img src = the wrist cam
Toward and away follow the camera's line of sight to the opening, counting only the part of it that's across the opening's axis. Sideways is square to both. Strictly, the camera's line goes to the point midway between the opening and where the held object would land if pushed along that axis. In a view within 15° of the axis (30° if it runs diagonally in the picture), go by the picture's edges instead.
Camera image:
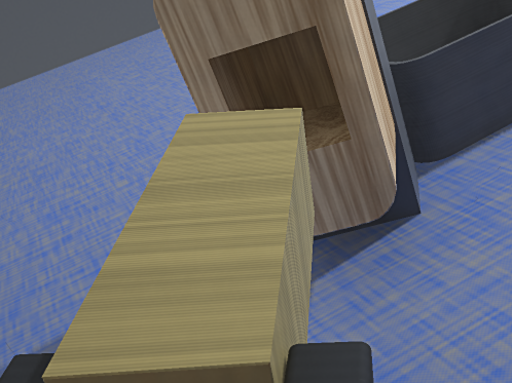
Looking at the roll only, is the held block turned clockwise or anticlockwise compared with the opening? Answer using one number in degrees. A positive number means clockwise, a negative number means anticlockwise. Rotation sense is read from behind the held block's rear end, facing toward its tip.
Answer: +14

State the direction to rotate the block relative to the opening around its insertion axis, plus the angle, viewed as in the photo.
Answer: counterclockwise, 14°

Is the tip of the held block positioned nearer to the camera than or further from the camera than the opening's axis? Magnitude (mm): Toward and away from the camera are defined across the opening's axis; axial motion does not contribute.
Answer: Further, 1 mm

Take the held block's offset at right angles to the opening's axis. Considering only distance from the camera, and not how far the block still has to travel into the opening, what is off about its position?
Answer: It is too far from the camera

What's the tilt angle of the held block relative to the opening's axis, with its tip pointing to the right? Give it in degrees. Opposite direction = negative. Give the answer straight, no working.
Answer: -4

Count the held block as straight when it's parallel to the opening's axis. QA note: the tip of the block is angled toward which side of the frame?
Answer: Left
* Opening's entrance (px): (282, 100)
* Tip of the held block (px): (254, 165)
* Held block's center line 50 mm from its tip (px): (219, 303)
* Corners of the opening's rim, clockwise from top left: (207, 59), (315, 25), (351, 139), (253, 166)
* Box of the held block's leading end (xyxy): [186, 107, 314, 218]
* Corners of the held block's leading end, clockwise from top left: (186, 113), (302, 107), (314, 212), (211, 218)
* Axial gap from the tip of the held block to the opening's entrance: 42 mm
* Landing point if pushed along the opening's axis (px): (282, 105)
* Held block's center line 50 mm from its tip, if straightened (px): (193, 294)
